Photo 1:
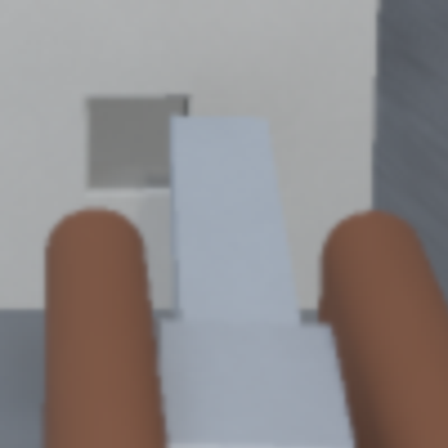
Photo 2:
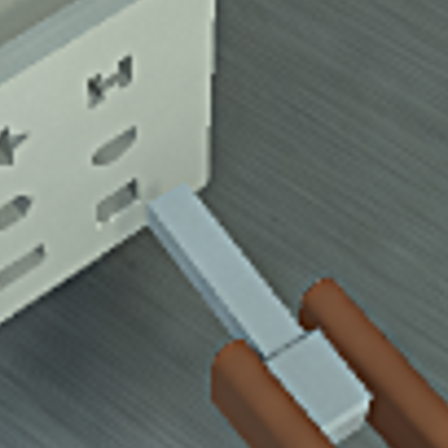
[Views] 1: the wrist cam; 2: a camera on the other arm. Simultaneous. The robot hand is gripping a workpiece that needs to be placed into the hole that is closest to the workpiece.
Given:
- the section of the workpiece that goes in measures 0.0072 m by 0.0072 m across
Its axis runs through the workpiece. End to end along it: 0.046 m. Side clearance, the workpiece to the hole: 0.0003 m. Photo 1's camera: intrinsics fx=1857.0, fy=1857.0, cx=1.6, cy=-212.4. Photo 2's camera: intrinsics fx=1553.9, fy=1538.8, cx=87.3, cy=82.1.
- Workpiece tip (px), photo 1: (217, 160)
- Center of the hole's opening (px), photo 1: (138, 145)
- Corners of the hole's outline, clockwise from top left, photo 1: (88, 100), (188, 99), (187, 191), (89, 191)
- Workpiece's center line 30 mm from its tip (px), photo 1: (239, 376)
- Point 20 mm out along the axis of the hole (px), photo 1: (153, 270)
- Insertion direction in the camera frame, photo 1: [0.02, -0.24, 0.97]
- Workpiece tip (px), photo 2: (166, 203)
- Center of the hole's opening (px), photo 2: (118, 203)
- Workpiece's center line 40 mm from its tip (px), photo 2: (319, 399)
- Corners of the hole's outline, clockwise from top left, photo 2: (97, 204), (137, 178), (138, 201), (99, 227)
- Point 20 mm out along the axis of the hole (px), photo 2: (194, 293)
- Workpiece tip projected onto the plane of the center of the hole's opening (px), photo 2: (146, 180)
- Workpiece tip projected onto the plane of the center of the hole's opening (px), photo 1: (211, 131)

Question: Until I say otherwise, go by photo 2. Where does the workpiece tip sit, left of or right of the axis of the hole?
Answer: Right

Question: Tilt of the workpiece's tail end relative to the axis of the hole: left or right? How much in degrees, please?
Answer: Left, 3°

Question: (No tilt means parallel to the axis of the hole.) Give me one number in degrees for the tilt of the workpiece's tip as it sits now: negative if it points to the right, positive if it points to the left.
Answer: -3°

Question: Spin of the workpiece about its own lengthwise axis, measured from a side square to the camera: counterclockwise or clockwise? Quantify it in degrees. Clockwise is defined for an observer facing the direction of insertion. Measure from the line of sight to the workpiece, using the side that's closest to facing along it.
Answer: Hard to tell from this view: somewhere between 56° clockwise and 10° clockwise. A closer look or another angle would help.
